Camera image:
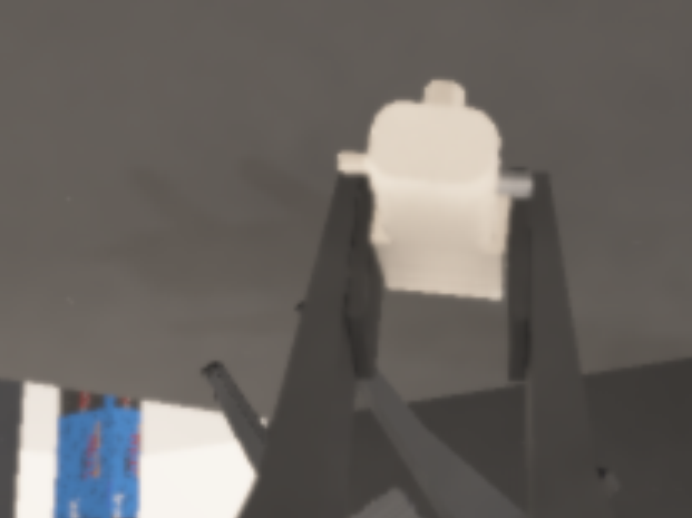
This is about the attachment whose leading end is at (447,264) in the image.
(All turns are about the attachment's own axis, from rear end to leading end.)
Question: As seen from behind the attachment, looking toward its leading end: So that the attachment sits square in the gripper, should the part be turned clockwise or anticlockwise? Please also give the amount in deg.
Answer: Anticlockwise, 5.3°
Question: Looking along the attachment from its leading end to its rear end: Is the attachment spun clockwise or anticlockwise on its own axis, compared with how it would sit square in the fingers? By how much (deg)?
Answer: Anticlockwise, 5.3°
